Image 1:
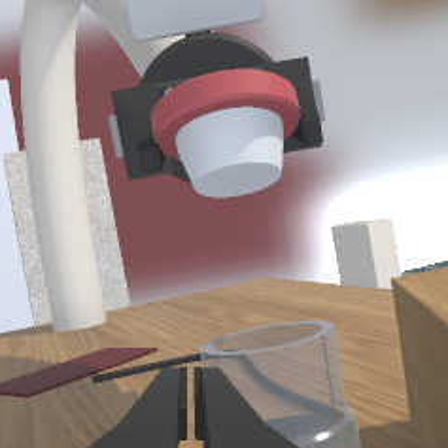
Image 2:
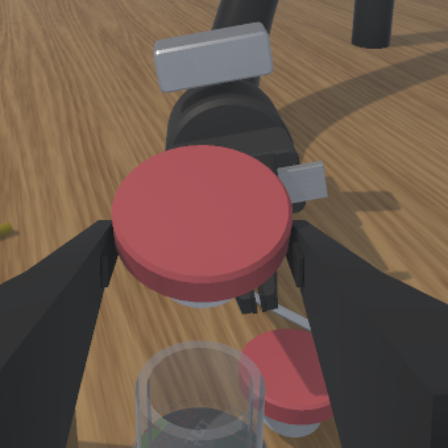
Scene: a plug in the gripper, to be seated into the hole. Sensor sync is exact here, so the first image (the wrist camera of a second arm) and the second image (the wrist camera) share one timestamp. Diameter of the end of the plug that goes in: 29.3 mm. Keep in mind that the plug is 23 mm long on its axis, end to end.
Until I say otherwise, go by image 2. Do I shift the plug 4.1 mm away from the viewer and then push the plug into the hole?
No. Swing the plug's top 19 deg away from the viewer, pivoting on its lower end. Then make that move, and push it straight in.
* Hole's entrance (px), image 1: (266, 336)
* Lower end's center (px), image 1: (238, 180)
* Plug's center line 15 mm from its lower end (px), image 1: (228, 130)
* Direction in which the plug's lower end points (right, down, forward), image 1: [0.15, 0.94, -0.29]
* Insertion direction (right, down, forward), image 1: [0.18, 0.98, 0.03]
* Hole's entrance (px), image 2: (200, 385)
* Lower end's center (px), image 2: (201, 266)
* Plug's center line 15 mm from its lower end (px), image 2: (202, 226)
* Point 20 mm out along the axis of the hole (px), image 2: (201, 327)
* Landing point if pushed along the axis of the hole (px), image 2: (200, 397)
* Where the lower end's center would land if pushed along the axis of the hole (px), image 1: (265, 334)
